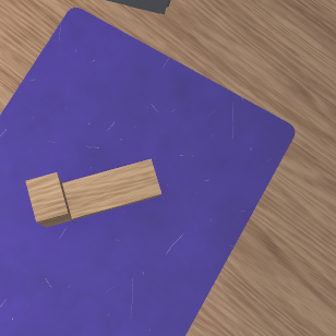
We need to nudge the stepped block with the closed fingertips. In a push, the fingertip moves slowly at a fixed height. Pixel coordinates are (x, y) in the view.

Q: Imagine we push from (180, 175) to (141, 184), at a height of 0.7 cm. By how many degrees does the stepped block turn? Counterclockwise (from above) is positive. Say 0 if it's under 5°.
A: 0
